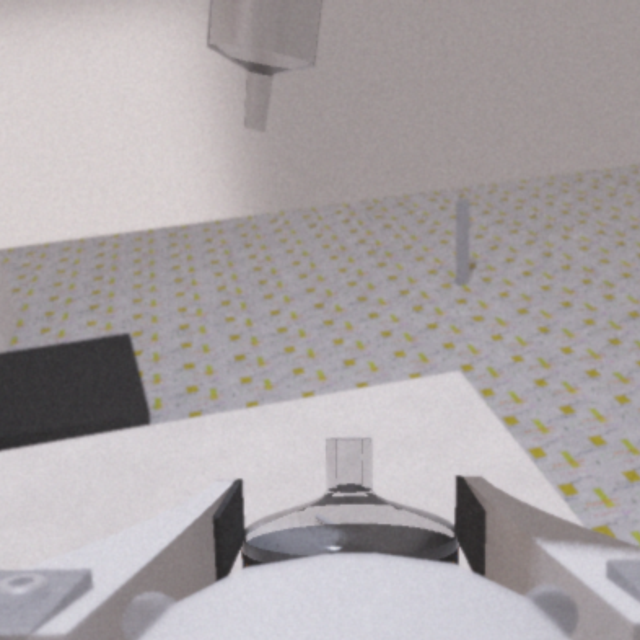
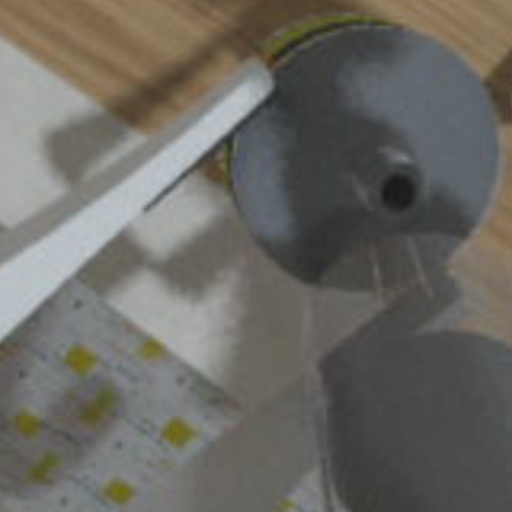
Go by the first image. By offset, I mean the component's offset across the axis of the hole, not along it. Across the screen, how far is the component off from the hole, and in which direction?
20 mm to the left
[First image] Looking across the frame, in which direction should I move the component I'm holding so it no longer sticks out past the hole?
To the right.
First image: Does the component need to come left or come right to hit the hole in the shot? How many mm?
Right, 20 mm
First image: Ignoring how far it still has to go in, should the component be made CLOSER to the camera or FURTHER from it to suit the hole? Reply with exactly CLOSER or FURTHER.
FURTHER
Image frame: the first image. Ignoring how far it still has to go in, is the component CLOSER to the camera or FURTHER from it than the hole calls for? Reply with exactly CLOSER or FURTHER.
CLOSER
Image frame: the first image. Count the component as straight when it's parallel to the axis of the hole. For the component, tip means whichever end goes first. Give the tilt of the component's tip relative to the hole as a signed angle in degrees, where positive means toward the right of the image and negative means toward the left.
-9°
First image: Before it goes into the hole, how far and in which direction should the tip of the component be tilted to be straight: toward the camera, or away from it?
15° toward the camera
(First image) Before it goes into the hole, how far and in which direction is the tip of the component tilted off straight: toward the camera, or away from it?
15° away from the camera
